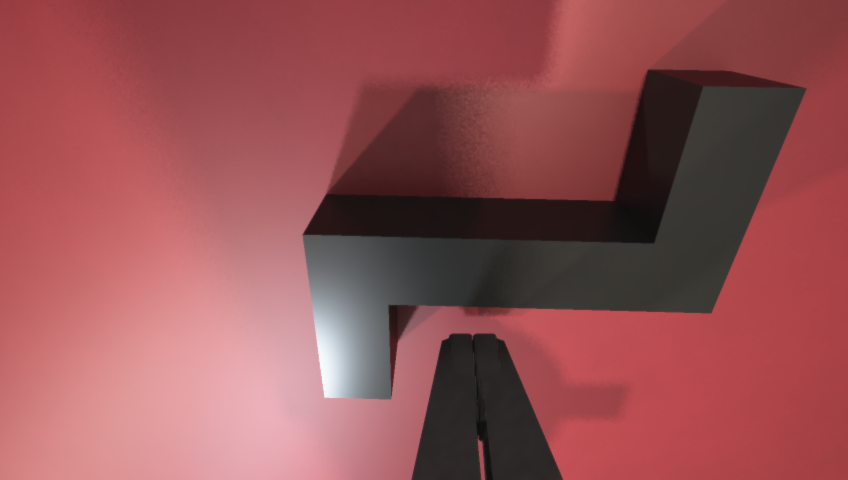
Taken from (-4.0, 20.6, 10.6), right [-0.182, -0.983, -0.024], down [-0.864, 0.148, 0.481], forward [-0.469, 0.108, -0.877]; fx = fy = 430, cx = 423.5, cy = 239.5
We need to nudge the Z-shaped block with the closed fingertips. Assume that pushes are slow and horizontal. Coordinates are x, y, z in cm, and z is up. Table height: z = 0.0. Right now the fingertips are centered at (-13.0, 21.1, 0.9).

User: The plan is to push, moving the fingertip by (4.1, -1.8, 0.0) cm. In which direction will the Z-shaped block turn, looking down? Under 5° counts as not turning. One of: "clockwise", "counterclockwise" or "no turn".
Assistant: no turn

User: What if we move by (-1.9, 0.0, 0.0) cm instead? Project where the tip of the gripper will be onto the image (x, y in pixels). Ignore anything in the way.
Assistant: (479, 388)

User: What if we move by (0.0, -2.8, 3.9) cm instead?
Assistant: (617, 457)

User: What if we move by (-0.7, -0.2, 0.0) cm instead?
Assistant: (481, 361)
